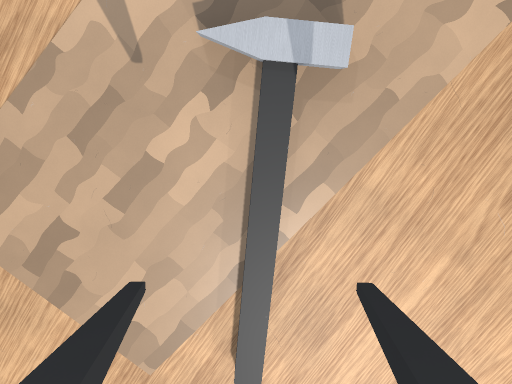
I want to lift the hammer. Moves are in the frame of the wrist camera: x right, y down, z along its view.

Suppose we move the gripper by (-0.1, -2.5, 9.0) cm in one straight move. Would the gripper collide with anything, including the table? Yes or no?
No

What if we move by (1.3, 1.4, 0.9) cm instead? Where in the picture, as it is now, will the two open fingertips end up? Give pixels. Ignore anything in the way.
(181, 311) and (381, 312)

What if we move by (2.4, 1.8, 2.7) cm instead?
(209, 309) and (390, 310)

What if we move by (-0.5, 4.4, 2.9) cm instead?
(152, 361) and (330, 361)

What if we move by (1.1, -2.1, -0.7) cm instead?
(167, 236) and (387, 237)
